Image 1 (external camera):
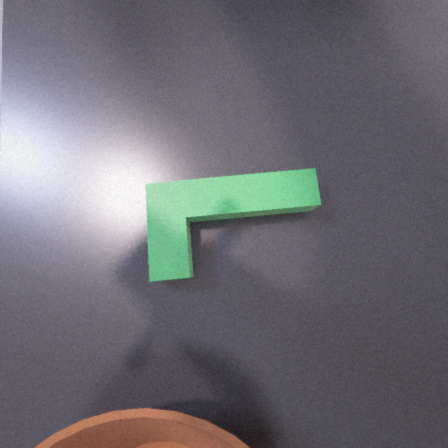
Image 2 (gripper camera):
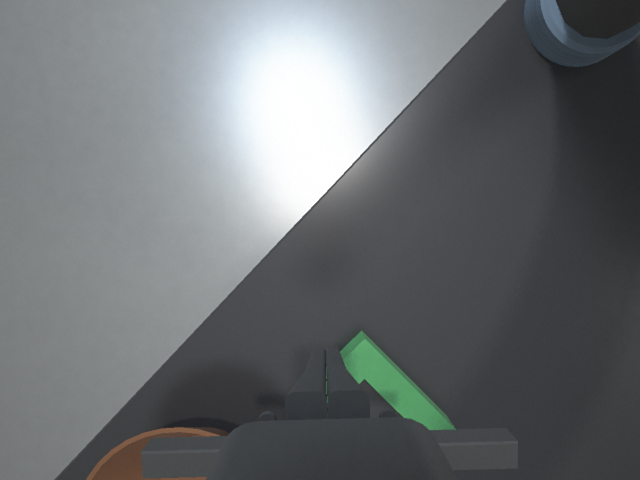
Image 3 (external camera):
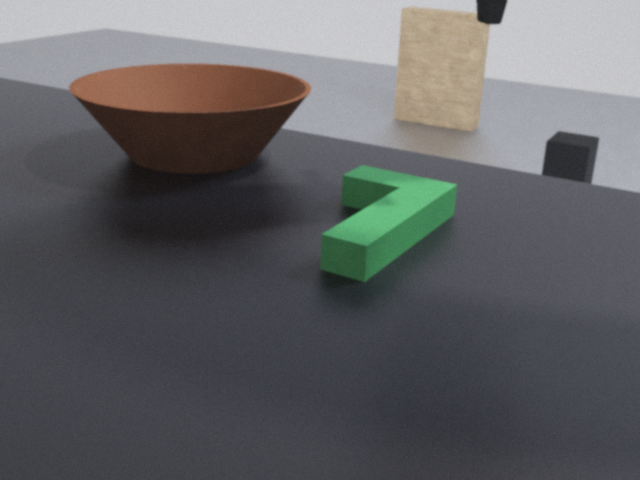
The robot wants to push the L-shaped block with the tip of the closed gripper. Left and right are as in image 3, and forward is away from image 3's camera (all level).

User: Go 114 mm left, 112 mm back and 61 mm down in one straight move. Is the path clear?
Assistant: Yes.
